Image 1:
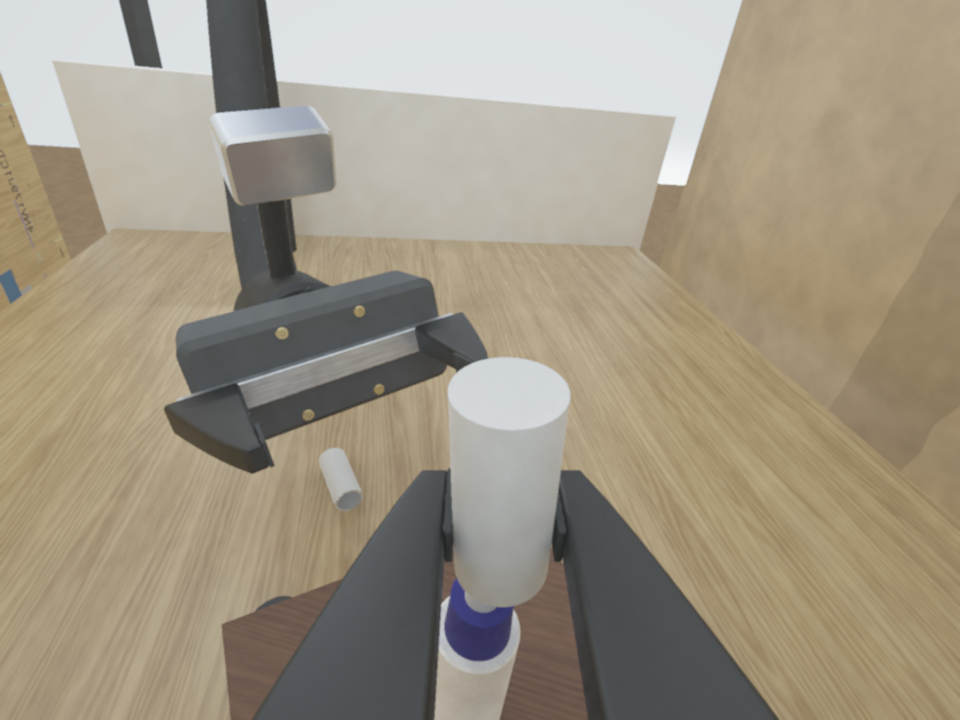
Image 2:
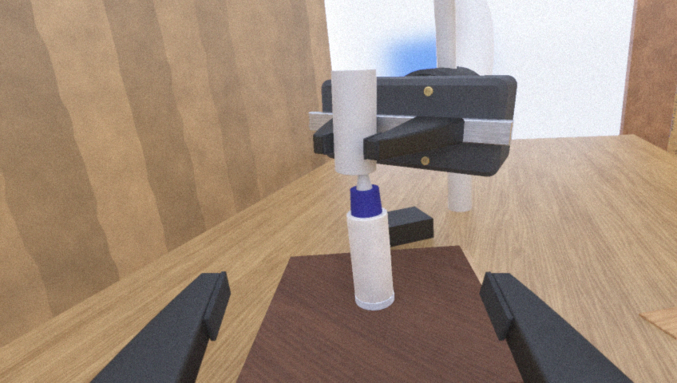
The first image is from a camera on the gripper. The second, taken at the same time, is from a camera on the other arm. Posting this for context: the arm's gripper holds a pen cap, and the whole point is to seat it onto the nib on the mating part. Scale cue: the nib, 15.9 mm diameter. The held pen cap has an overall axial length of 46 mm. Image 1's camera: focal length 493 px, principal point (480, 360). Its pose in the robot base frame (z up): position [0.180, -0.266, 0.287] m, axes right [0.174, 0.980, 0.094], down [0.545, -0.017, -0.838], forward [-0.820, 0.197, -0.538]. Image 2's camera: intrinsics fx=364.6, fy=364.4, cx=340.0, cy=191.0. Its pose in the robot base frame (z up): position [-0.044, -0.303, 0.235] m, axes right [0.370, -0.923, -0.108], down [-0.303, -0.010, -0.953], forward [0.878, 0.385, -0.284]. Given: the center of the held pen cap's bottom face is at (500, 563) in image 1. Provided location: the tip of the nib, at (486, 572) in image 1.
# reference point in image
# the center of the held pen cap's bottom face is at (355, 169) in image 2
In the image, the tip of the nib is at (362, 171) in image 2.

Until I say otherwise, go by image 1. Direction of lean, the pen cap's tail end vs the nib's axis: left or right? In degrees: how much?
left, 5°

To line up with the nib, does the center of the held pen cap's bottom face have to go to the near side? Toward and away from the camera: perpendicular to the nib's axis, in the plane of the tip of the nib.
yes

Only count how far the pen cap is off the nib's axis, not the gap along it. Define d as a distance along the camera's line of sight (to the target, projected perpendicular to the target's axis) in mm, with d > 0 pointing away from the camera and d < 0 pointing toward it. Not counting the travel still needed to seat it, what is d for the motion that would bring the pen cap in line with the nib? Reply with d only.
-2

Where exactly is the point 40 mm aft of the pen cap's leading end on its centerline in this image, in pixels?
(507, 418)

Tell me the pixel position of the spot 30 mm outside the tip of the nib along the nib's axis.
(503, 471)

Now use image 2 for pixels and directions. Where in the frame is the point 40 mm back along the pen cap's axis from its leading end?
(353, 83)

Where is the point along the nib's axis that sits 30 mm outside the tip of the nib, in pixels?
(356, 108)

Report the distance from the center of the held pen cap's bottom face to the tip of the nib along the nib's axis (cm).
0.1 cm

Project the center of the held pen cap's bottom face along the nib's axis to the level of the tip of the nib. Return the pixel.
(355, 172)

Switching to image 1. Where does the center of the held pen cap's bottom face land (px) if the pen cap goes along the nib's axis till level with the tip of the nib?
(500, 566)

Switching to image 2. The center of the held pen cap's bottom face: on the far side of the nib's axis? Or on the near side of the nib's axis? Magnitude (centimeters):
0.0 cm

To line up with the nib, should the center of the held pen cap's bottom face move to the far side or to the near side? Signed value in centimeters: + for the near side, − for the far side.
0.0
